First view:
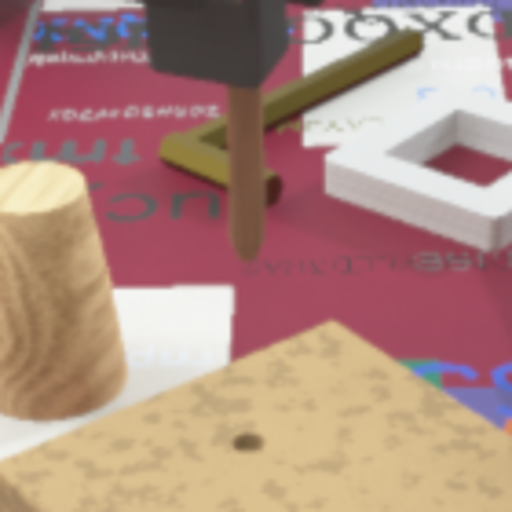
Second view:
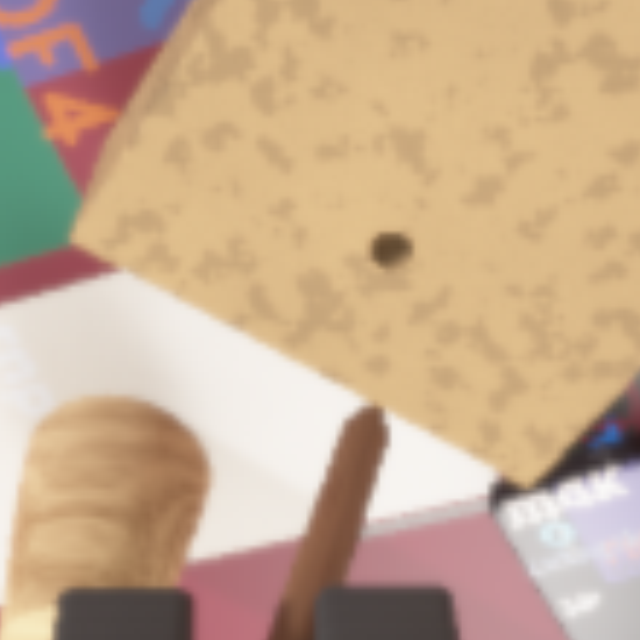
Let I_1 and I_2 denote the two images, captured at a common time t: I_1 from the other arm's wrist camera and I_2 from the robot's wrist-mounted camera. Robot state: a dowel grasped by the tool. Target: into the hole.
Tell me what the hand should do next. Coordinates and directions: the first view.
Swing the dowel's back end 10° toward the camera, pivoting on its leading end. Shift the dowel 0.8 mm left. Then guide it straight in.
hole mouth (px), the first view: x=248, y=442
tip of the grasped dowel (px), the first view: x=247, y=257
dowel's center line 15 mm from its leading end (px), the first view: x=245, y=140
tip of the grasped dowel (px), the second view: x=372, y=413
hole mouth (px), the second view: x=391, y=250
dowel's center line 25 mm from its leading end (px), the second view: x=303, y=620
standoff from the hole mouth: 27.9 mm
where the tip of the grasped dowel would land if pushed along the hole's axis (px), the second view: x=385, y=245
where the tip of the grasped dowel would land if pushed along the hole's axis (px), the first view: x=254, y=440
